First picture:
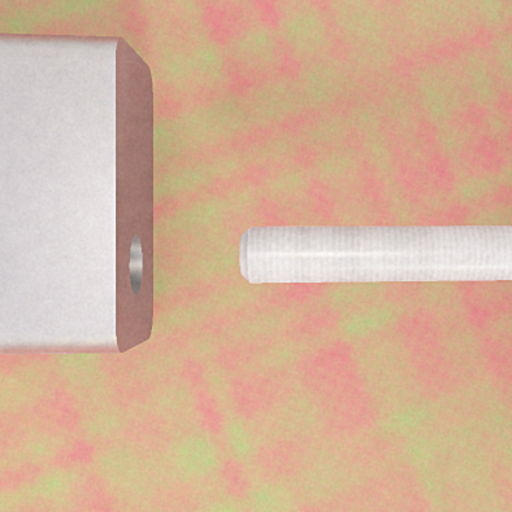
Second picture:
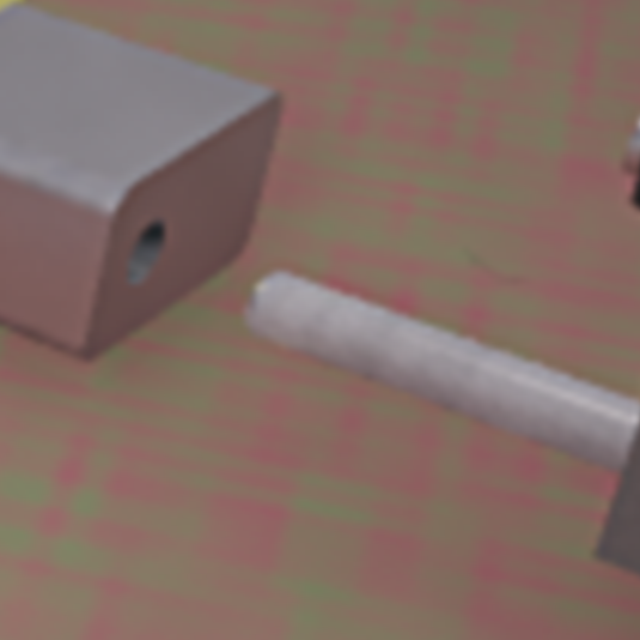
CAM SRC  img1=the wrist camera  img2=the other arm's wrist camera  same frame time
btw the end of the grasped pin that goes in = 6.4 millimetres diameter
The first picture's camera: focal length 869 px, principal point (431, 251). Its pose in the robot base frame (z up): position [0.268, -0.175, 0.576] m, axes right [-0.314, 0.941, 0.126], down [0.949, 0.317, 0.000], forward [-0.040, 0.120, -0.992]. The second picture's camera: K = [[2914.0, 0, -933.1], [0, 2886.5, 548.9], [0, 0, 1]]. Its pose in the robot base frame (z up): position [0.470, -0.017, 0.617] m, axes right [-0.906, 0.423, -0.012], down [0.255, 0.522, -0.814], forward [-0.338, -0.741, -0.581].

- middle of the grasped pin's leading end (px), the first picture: (241, 254)
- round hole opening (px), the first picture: (136, 264)
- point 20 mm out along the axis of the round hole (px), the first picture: (320, 264)
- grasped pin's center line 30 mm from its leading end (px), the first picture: (504, 252)
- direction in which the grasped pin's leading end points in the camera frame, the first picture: [-0.99, 0.01, -0.12]
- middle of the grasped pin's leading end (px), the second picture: (258, 300)
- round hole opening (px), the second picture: (146, 251)
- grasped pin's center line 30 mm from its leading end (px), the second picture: (580, 420)
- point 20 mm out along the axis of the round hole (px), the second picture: (345, 328)
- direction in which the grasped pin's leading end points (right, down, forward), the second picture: [-0.69, -0.40, 0.60]
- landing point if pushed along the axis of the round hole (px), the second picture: (149, 258)
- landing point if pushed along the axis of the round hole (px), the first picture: (138, 254)
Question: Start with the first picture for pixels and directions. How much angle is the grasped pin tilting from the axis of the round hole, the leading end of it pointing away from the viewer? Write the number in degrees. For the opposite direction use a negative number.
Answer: 0.6
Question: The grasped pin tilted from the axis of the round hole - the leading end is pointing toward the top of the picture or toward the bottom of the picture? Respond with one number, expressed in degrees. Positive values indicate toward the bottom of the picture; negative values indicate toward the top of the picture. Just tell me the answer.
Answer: 0.4
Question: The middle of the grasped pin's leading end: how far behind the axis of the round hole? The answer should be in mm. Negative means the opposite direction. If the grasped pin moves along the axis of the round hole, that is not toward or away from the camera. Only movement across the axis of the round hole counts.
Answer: 1.2
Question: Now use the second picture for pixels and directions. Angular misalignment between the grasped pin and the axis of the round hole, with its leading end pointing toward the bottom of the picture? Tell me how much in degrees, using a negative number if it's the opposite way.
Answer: 0.7
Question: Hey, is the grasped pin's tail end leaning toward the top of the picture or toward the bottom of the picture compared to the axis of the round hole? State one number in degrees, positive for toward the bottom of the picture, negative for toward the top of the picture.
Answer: -0.7
